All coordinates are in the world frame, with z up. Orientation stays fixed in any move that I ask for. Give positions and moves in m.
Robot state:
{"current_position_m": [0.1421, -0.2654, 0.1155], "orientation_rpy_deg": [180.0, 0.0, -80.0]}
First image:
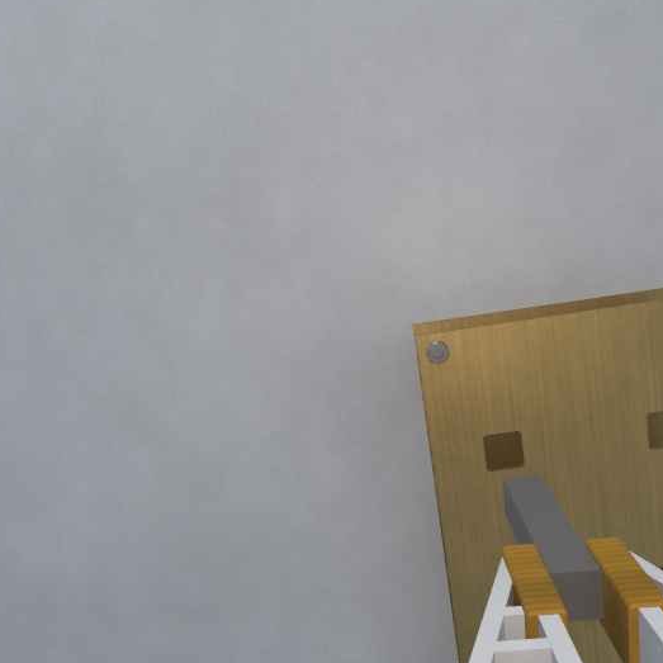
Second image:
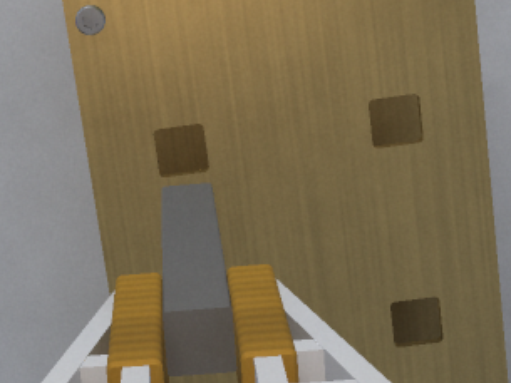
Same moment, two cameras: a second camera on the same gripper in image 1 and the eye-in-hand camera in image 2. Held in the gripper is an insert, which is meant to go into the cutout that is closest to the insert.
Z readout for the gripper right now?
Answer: 0.1155 m

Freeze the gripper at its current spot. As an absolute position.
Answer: [0.1421, -0.2654, 0.1155]
